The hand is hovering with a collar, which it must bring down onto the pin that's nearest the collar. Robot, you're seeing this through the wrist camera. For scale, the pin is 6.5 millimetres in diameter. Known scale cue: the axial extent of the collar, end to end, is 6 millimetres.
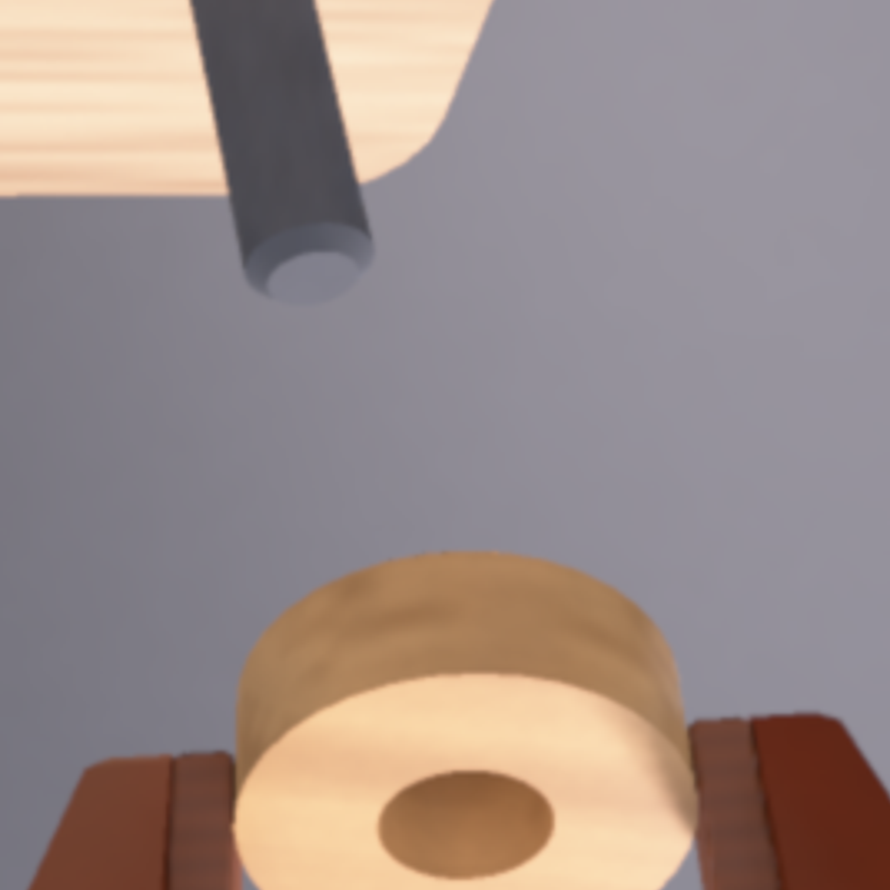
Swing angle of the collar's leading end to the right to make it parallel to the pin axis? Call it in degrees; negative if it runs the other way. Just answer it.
-7
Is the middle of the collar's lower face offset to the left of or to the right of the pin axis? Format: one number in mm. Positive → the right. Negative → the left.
2.1
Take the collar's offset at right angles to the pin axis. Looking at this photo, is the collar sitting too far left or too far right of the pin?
It's sitting too far right.
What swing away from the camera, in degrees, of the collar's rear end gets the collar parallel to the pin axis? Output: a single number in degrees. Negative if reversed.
17
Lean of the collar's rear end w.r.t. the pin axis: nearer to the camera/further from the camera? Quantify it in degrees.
Nearer, 17°
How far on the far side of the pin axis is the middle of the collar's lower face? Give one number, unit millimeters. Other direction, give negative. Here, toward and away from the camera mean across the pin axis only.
-7.0
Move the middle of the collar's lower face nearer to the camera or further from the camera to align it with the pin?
Further
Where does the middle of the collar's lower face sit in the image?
(456, 697)
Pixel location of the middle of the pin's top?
(313, 279)
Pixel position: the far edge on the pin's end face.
(319, 303)
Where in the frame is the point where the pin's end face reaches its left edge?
(268, 289)
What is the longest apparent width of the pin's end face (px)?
93 px
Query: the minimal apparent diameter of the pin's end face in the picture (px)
51 px
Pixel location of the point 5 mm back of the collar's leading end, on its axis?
(463, 795)
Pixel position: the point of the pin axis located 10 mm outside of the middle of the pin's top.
(351, 454)
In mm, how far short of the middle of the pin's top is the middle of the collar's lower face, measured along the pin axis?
26.2 mm
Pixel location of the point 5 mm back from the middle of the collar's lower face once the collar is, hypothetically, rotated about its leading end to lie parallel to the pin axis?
(483, 811)
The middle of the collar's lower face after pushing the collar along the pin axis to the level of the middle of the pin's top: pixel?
(338, 186)
